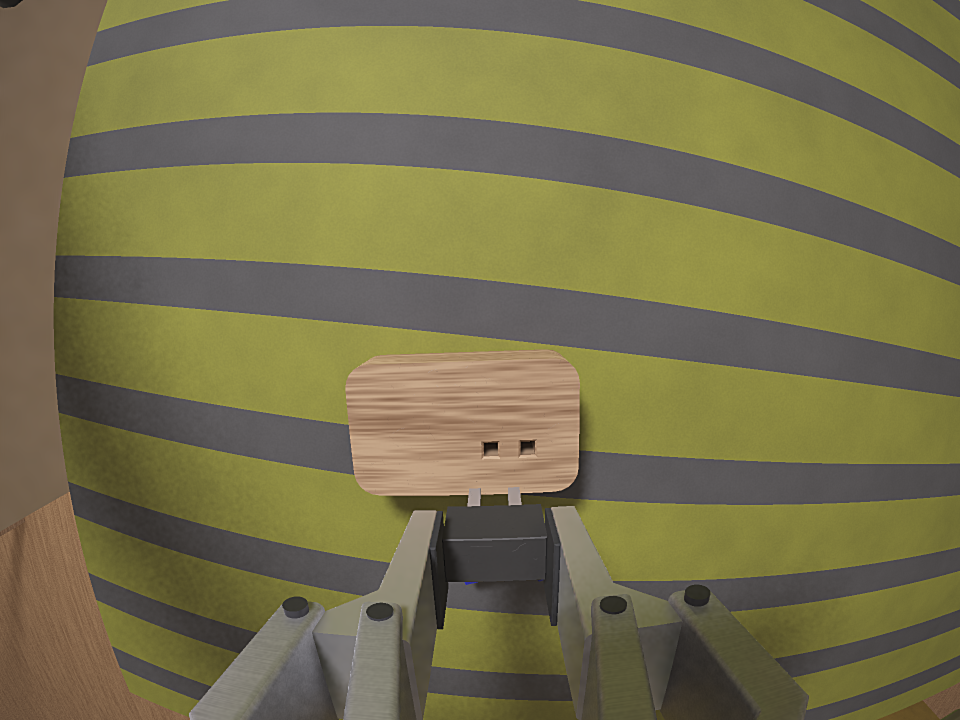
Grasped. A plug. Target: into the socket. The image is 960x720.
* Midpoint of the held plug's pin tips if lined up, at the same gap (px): [510, 459]
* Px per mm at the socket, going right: 3.1
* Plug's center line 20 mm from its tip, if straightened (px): [495, 522]
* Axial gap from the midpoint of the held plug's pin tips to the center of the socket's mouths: 9.6 mm
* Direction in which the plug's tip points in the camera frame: [0.02, -0.19, 0.98]
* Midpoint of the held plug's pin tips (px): [494, 492]
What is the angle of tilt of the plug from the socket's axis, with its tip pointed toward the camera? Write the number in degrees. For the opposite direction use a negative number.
1.9
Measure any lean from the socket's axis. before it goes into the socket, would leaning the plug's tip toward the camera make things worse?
yes
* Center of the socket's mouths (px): [509, 449]
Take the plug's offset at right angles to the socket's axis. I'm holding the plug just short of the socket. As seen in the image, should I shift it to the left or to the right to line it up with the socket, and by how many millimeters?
To the right, 5.8 mm
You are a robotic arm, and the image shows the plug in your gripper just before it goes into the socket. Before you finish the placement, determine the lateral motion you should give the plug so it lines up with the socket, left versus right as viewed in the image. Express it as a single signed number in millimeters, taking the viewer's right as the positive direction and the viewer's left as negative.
+5.8 mm
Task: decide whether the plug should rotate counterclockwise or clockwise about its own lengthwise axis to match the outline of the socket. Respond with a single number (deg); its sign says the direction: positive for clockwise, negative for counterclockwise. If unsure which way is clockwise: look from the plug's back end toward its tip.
0.0
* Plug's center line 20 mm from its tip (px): [494, 525]
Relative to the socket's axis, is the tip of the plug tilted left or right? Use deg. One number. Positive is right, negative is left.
0.6
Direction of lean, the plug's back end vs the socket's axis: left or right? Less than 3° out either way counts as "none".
none
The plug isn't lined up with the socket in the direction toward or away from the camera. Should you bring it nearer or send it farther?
Nearer
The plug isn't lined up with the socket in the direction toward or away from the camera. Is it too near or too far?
Too far
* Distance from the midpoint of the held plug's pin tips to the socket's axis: 12.1 mm
